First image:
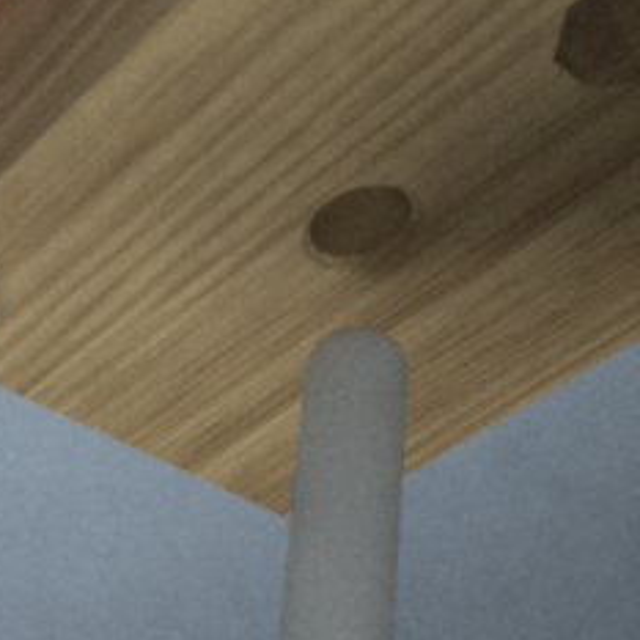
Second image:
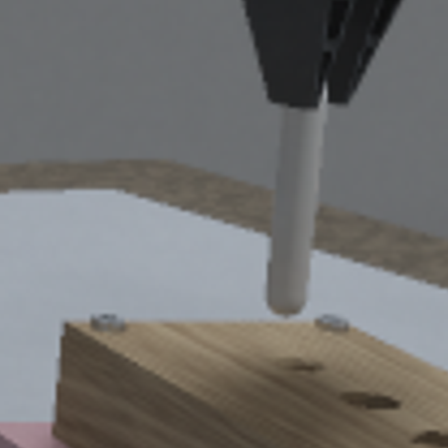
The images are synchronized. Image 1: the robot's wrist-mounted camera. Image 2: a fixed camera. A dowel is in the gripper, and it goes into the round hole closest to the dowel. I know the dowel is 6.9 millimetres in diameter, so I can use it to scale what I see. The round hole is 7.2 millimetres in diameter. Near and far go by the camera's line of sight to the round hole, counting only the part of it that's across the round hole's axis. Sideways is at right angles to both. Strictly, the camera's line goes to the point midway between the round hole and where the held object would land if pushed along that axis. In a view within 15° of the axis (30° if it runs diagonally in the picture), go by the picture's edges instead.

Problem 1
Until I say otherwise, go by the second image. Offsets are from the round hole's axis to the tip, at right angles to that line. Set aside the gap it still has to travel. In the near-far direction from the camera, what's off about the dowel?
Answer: It's too far from the camera.
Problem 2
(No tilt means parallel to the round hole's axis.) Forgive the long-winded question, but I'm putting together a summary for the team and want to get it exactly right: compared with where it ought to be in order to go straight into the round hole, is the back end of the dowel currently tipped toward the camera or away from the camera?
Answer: Away
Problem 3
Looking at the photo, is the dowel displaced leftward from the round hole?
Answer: Yes
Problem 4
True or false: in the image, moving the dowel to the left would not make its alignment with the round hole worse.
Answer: False
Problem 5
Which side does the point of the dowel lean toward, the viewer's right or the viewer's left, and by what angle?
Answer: The viewer's right, 2°
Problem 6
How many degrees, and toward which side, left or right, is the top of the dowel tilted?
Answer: 2 degrees, left
